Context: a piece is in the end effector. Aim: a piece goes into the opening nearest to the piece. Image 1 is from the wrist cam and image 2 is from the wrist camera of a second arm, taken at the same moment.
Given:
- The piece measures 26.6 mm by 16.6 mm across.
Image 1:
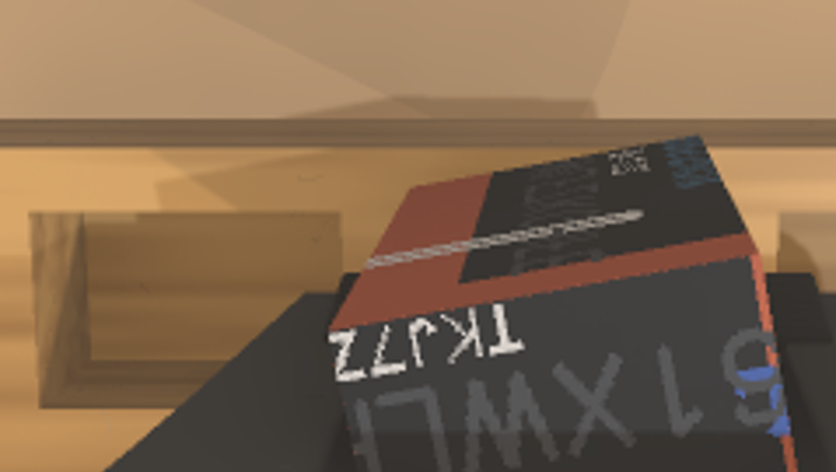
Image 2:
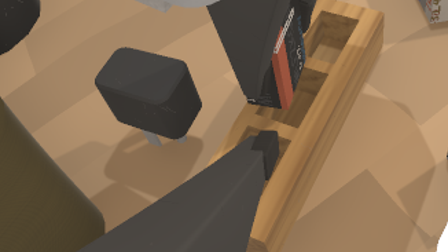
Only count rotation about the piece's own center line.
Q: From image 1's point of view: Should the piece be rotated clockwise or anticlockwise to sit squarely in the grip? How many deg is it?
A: clockwise, 10°
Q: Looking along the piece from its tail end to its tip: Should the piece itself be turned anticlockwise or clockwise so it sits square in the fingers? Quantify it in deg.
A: clockwise, 10°
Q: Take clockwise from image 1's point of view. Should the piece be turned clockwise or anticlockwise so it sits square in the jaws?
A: clockwise
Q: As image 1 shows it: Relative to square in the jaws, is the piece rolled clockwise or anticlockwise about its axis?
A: anticlockwise
